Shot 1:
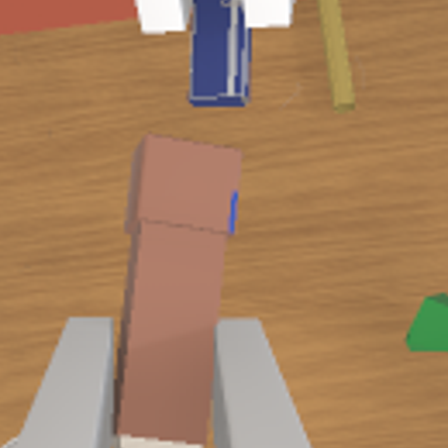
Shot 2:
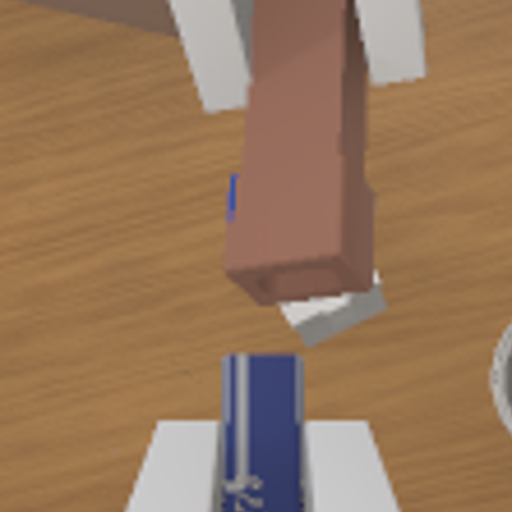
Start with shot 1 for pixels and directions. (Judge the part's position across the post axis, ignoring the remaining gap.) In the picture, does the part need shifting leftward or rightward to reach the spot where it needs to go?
It needs shifting rightward.

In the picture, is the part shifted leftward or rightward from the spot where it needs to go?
It's shifted leftward.

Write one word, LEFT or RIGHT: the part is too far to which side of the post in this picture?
LEFT

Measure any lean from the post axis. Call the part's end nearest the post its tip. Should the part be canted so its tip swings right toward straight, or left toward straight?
Left

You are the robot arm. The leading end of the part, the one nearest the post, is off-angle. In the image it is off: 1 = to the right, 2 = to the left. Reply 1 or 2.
1

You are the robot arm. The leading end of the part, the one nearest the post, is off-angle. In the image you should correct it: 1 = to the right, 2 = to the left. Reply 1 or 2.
2

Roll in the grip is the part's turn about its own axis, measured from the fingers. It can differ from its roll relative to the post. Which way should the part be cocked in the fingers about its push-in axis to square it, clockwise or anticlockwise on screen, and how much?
anticlockwise, 12.4°

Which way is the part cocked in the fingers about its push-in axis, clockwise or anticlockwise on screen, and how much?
clockwise, 12.4°

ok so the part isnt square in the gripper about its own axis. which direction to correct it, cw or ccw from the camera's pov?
ccw

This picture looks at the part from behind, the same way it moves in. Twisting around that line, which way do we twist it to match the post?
Counterclockwise.

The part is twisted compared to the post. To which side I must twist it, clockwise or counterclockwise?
Counterclockwise

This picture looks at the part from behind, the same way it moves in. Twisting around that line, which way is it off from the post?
Clockwise.

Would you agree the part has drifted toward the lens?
Yes

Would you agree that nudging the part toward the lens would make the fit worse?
Yes

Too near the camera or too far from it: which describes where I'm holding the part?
Too near the camera.
